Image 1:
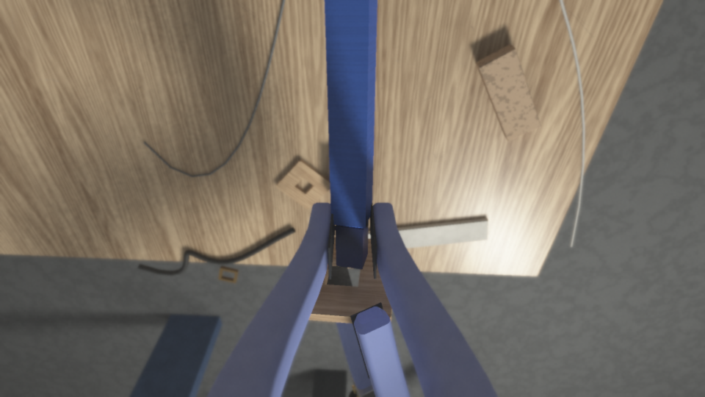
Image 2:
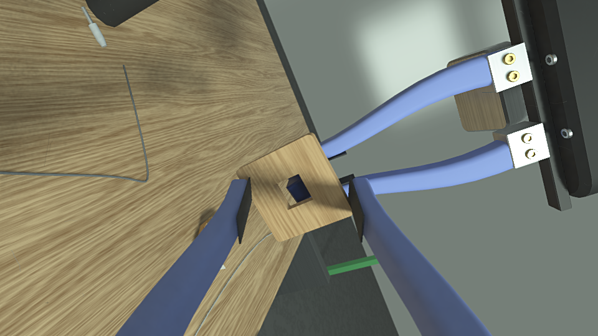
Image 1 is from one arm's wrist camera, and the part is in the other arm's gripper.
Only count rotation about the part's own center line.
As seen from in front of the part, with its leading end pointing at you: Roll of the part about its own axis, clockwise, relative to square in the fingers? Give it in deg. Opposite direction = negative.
+28.8
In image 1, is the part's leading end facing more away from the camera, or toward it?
toward
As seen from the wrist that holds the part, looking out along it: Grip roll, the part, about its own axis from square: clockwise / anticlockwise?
anticlockwise
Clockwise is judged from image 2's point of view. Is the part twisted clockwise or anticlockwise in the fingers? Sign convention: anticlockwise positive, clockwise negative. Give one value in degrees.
+28.8
